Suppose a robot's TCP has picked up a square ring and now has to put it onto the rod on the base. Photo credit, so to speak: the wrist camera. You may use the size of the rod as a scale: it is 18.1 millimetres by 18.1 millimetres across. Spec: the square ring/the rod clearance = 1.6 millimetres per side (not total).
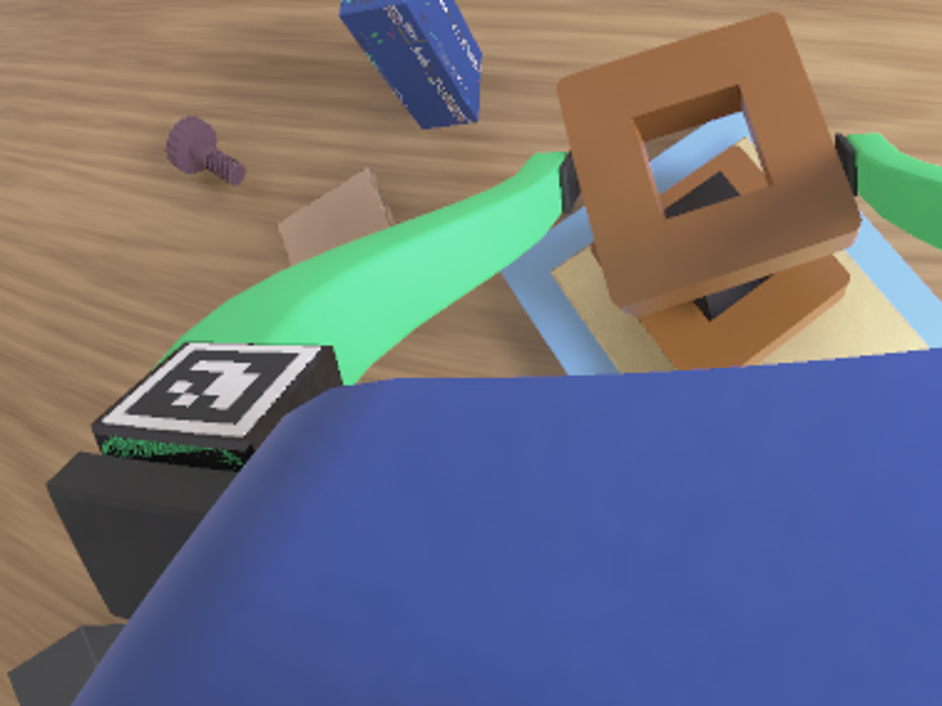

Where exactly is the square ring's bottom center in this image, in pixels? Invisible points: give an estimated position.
[707, 173]

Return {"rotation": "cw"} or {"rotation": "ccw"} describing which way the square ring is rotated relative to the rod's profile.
{"rotation": "cw"}

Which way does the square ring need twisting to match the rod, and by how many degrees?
Counterclockwise, 19.7°

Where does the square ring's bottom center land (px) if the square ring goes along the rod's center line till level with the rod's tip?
[711, 199]

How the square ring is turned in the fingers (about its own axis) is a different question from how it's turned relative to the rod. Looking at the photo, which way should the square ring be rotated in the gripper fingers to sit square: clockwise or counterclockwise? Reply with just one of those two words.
clockwise

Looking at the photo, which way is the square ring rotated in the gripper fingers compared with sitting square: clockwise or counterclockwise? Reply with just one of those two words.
counterclockwise

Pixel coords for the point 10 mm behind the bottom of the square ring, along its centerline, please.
[702, 156]

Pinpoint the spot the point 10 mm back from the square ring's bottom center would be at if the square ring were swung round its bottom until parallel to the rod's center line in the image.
[704, 151]

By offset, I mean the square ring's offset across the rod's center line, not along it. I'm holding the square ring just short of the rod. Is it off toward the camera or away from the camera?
It's off away from the camera.

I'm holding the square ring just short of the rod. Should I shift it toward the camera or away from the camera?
I should shift it toward the camera.

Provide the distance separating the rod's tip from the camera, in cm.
17.0 cm

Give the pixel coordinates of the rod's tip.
[711, 224]

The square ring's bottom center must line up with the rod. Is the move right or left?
left

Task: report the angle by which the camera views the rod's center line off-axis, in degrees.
21.0 deg

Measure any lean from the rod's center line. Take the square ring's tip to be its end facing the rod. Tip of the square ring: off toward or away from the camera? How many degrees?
Away, 5.3°
